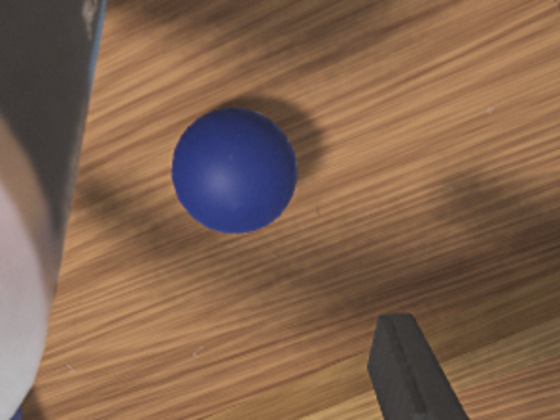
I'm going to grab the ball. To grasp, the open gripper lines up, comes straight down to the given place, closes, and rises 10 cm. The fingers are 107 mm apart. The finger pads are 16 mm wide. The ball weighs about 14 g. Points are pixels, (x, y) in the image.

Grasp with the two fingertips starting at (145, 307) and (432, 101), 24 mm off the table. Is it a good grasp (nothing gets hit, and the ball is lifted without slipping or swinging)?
No
